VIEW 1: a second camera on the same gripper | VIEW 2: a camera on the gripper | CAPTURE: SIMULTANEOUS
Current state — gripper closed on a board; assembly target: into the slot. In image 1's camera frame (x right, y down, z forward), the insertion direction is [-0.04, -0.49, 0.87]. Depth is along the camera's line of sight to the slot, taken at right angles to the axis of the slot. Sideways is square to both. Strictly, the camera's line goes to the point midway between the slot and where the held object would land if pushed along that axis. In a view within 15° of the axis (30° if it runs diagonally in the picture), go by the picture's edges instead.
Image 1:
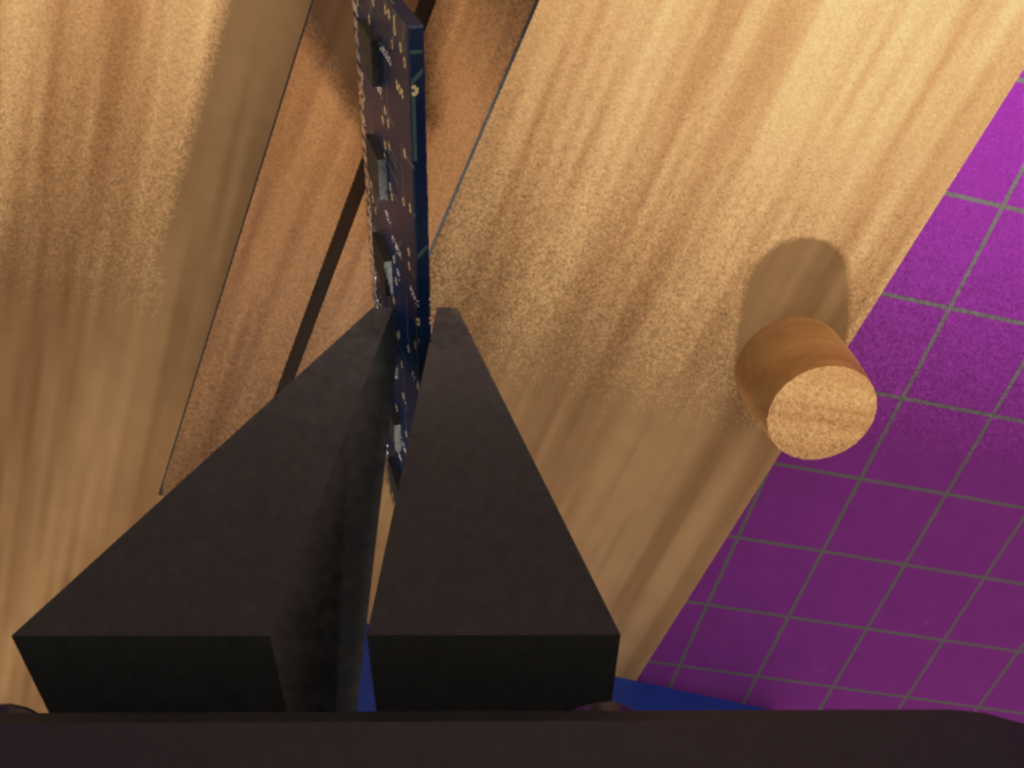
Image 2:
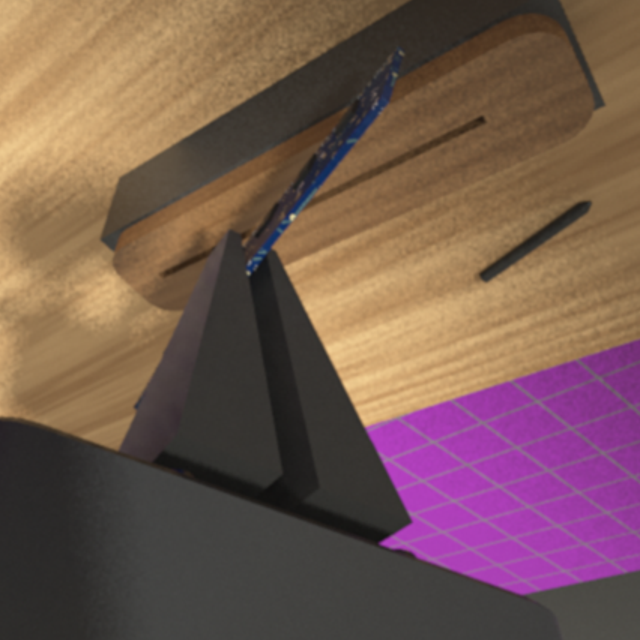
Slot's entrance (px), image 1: (334, 251)
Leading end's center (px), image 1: (376, 270)
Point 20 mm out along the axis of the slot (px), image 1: (313, 301)
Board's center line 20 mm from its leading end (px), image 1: (402, 339)
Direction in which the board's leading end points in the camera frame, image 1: [-0.30, -0.59, 0.75]
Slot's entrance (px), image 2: (299, 208)
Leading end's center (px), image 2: (273, 211)
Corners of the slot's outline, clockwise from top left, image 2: (162, 271), (474, 118), (479, 126), (167, 276)
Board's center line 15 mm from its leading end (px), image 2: (259, 240)
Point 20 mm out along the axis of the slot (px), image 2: (296, 266)
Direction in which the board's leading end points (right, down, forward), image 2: [0.31, -0.53, 0.79]
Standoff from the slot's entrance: 6.6 mm
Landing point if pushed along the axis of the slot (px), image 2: (275, 193)
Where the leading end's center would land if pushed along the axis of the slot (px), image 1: (380, 255)
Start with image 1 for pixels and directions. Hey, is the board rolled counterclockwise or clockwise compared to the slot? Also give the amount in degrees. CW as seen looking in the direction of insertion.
24 degrees counterclockwise
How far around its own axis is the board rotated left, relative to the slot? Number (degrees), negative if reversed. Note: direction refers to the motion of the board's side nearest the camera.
24
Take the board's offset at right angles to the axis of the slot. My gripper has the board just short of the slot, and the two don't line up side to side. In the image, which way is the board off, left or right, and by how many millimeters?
Right, 7.2 mm
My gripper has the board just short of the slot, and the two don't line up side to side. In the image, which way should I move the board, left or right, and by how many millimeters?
Left, 7.2 mm
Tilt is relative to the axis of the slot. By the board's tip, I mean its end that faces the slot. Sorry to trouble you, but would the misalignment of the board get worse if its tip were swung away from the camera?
No
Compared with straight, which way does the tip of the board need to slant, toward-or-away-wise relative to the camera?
Away from the camera
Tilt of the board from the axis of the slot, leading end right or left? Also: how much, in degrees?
18 degrees left
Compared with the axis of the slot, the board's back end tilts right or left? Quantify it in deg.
18 degrees right
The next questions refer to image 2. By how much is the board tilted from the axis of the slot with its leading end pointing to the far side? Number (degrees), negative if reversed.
15
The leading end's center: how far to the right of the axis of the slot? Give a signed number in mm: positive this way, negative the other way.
-6.1
